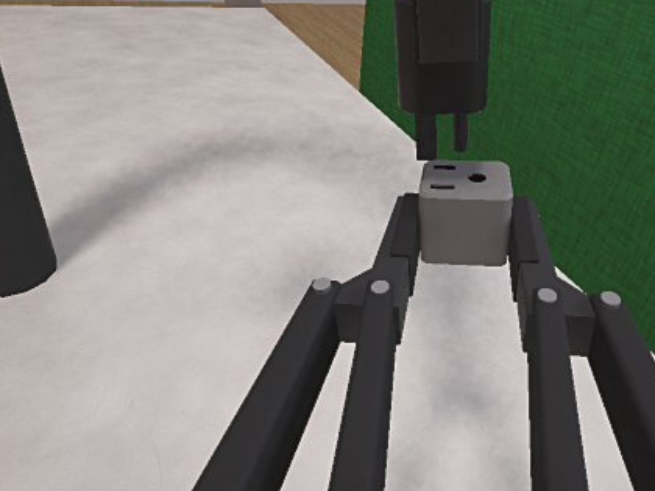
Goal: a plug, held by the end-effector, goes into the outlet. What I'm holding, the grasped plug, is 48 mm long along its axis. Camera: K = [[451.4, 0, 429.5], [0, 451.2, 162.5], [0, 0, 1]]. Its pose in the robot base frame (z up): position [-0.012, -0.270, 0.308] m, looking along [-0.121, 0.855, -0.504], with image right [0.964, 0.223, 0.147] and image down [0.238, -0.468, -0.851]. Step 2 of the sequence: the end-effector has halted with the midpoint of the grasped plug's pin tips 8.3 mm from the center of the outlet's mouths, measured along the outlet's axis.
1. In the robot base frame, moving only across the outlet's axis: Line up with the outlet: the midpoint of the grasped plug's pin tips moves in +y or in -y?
-y
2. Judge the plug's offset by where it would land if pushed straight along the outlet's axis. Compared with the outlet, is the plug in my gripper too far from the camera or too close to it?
It's too far from the camera.
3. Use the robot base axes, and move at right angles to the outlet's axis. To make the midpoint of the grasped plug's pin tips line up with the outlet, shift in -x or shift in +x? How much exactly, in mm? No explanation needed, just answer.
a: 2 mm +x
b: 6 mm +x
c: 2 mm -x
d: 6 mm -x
b
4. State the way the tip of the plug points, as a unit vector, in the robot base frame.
[0.17, 0.00, -0.99]
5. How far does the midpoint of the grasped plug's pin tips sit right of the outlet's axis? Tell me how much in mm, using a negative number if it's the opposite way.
-6
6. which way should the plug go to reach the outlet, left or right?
right
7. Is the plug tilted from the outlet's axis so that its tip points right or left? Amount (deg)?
0 degrees
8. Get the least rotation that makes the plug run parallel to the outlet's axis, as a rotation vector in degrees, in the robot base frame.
[0, 0, 0]
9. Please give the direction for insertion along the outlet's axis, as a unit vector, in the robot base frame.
[0.17, 0.00, -0.99]
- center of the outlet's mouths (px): (459, 177)
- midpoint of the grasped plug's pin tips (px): (441, 150)
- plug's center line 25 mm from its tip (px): (441, 76)
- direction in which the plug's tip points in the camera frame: [0.01, 0.88, 0.48]
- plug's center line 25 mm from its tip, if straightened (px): (441, 76)
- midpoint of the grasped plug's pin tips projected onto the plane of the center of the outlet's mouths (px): (442, 172)
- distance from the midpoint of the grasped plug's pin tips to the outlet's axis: 7 mm
